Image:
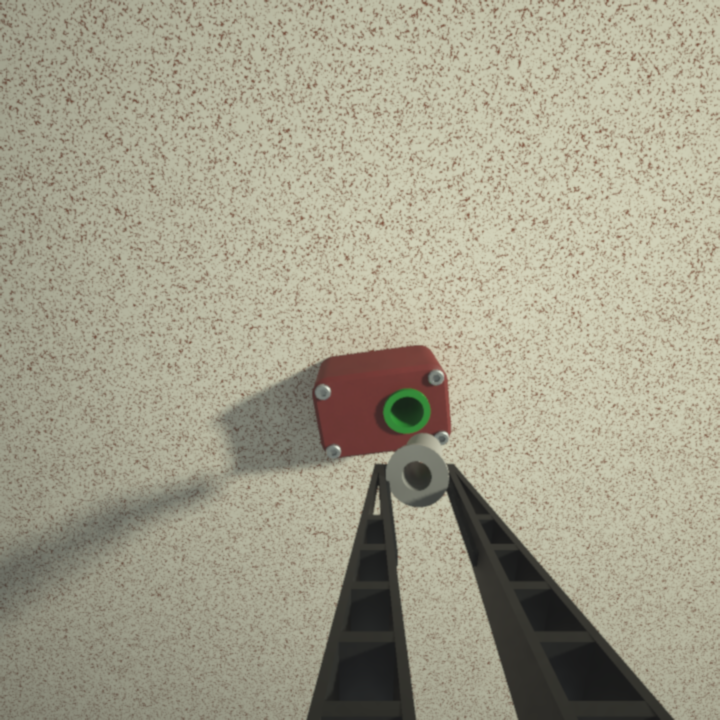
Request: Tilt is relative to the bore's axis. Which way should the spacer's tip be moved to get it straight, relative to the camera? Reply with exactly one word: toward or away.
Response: toward
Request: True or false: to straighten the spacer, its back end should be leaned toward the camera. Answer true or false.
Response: false
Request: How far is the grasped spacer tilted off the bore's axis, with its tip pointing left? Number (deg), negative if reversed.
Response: -7
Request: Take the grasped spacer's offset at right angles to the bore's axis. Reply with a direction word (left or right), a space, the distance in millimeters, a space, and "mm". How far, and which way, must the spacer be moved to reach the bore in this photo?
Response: left 2 mm
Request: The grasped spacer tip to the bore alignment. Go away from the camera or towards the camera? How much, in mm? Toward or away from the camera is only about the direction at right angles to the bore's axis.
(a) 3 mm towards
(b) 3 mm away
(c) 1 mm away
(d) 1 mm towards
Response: a
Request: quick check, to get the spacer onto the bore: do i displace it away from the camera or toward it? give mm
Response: toward the camera, 3 mm
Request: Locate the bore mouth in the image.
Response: (407, 412)
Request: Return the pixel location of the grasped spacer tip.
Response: (423, 451)
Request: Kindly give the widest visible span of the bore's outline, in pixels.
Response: 34
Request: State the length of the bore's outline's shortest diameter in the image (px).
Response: 31
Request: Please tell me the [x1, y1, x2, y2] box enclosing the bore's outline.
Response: [390, 396, 424, 427]
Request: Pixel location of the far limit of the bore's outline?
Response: (411, 427)
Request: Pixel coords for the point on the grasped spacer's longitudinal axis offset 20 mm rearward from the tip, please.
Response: (419, 465)
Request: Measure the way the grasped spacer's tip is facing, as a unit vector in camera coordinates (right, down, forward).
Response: [0.22, 0.01, 0.98]
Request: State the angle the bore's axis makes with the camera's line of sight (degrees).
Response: 25
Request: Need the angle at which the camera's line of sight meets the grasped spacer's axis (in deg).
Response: 13
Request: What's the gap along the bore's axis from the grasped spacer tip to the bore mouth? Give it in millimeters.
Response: 29 mm
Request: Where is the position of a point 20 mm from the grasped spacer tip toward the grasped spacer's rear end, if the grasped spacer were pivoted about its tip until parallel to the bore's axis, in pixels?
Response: (433, 483)
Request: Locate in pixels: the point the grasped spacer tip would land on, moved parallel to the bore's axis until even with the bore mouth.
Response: (413, 416)
